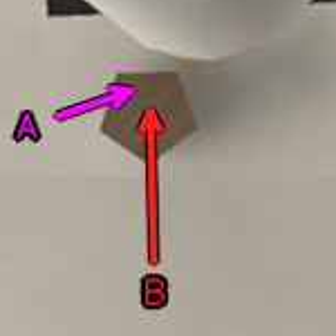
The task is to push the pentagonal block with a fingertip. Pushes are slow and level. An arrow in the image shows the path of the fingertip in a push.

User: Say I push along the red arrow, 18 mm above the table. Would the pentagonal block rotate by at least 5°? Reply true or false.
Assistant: false
